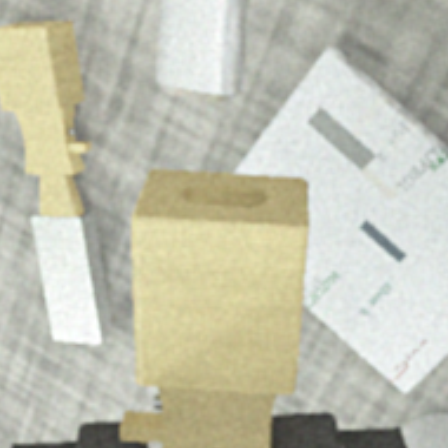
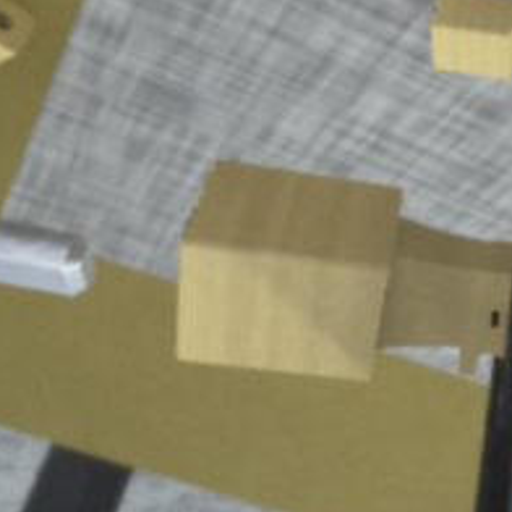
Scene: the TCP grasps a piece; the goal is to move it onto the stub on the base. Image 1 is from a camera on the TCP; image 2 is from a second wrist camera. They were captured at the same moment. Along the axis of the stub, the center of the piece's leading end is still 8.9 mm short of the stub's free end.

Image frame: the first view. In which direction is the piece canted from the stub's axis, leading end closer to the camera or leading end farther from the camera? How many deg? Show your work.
Leading end at [224, 195]
20 mm back along its center line: [219, 378]
If it were straight, that would be at [211, 385]
The difference has a component of 6.5 px farther from the camera
At about 5.03 px/mm, that's 6.5 / 5.03 = 1.3 mm
Its tail end leans asin(1.3 / 20) = 4° that way, so its leading end points closer to the camera
Final answer: 4° closer
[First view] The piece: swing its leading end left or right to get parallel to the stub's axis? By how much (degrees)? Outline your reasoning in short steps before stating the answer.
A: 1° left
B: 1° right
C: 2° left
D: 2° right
Leading end at [224, 195]
20 mm back along its center line: [219, 378]
If it were straight, that would be at [211, 385]
The difference has a component of 7.4 px right
At about 9.86 px/mm, that's 7.4 / 9.86 = 0.8 mm
Its tail end leans asin(0.8 / 20) = 2° that way, so its leading end points left
Final answer: D
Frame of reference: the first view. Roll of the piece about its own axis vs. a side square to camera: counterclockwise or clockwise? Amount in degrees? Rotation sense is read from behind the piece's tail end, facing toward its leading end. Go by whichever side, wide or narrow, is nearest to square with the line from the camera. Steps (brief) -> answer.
Across its leading end, its midline runs from [139, 190] to [309, 200]
Square to the camera, that would run from [139, 192] to [309, 199]
So it's rolled about 3° counterclockwise
Final answer: 3° counterclockwise
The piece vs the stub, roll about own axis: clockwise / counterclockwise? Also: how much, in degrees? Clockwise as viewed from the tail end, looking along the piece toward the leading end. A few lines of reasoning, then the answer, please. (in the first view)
Across its leading end, its midline runs from [139, 190] to [309, 200]
Matched to the stub, that would run from [148, 180] to [305, 211]
So it's rolled about 19° clockwise
Final answer: 19° clockwise
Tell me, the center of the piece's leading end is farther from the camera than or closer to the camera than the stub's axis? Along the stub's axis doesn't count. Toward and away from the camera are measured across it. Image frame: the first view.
Farther
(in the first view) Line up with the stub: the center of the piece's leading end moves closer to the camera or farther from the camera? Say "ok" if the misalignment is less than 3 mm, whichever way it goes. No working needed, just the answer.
ok
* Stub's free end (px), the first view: [198, 96]
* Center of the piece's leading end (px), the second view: [195, 258]
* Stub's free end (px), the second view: [88, 267]
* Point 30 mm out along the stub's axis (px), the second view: [415, 331]
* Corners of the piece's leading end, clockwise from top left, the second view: [215, 154], [210, 271], [175, 363], [177, 242]
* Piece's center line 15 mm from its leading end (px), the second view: [362, 280]
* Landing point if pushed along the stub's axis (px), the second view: [93, 237]
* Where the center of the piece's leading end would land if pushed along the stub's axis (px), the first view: [231, 96]
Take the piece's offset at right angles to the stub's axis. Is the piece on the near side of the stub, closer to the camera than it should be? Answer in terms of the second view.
Yes
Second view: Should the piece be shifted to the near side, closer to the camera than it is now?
No
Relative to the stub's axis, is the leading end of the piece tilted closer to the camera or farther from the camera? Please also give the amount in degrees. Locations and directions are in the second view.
1° closer
